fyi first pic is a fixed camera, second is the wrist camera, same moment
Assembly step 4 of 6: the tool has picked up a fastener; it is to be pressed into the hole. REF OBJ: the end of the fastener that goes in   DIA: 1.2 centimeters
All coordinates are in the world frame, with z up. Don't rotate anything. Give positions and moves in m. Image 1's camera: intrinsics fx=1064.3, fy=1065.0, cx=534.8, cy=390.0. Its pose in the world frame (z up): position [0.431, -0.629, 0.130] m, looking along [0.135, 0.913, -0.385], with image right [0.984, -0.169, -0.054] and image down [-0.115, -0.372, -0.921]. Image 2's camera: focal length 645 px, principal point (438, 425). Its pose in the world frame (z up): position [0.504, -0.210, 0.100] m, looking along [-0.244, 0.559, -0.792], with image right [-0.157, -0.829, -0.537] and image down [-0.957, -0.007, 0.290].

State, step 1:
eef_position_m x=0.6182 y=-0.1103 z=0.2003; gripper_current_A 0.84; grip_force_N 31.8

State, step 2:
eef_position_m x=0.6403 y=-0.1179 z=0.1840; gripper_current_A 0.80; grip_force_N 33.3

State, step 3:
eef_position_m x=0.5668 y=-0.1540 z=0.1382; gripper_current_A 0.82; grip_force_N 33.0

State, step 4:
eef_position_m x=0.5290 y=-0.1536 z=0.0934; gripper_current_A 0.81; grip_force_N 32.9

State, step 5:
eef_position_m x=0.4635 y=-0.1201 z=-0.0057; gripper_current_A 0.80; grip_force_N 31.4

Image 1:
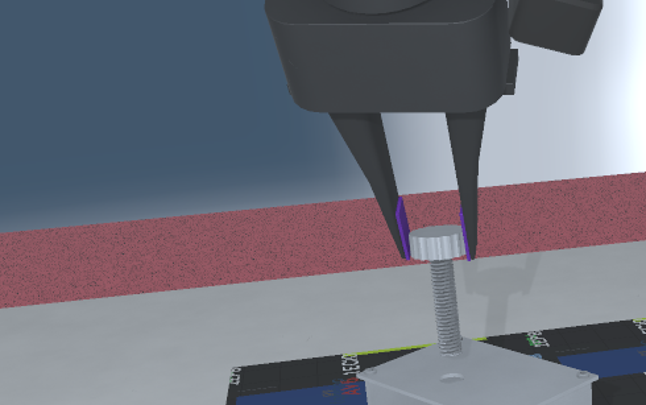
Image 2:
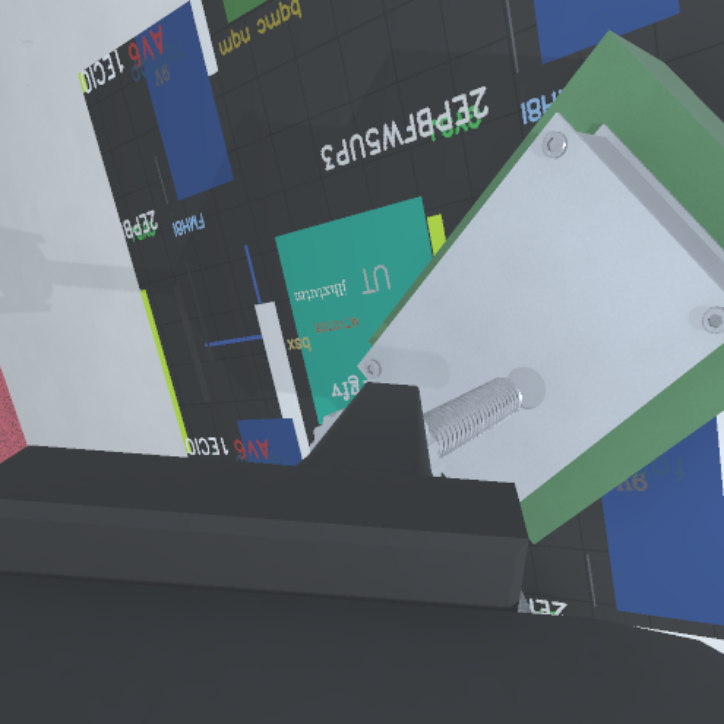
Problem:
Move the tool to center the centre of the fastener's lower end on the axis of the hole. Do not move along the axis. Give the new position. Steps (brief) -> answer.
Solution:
Now at x=0.4635 y=-0.1201 z=-0.0057
Move by x=-0.0009 y=0.0000 z=0.0000
x: 0.4635 - 0.0009 = 0.4626
y: -0.1201 + 0.0000 = -0.1201
z: -0.0057 + 0.0000 = -0.0057
Answer: x=0.4626 y=-0.1201 z=-0.0057
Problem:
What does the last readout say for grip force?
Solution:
31.4 N
